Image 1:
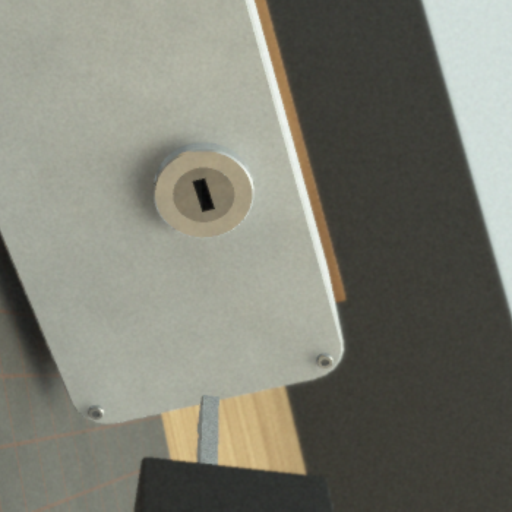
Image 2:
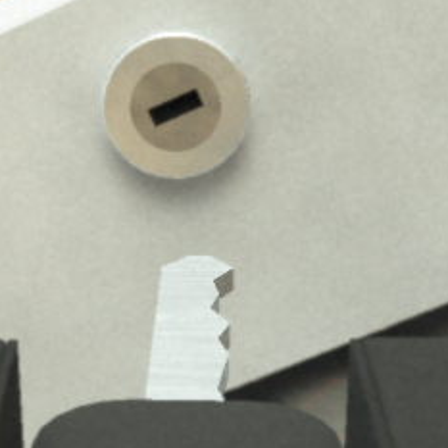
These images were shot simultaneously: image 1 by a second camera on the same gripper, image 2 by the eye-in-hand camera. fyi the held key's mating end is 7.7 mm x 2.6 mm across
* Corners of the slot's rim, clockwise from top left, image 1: (192, 181), (205, 177), (215, 208), (202, 212)
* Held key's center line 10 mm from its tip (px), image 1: (206, 442)
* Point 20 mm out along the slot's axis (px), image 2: (173, 145)
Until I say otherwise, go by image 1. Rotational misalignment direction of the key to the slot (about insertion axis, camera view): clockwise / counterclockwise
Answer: clockwise
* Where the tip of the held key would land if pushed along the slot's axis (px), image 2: (199, 101)
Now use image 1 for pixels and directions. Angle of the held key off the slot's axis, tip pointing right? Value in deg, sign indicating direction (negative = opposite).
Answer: 2
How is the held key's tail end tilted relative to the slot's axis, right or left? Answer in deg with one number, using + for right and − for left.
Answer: -2
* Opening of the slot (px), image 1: (203, 195)
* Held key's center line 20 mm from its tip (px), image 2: (194, 351)
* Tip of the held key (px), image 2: (199, 267)
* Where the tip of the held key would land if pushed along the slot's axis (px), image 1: (205, 209)
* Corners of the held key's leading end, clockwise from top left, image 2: (188, 255), (210, 256), (210, 278), (188, 278)
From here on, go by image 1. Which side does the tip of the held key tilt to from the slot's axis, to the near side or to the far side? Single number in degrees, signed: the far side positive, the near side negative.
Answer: 2
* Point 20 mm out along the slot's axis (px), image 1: (204, 240)
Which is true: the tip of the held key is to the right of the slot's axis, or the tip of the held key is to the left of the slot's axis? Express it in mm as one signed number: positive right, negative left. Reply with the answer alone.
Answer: 0.3
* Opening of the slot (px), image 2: (175, 107)
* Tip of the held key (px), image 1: (208, 403)
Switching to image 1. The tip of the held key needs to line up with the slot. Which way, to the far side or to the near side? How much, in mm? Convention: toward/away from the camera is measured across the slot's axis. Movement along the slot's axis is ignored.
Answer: 3.6 mm to the near side
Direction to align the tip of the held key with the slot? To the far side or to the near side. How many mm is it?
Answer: 3.6 mm to the near side
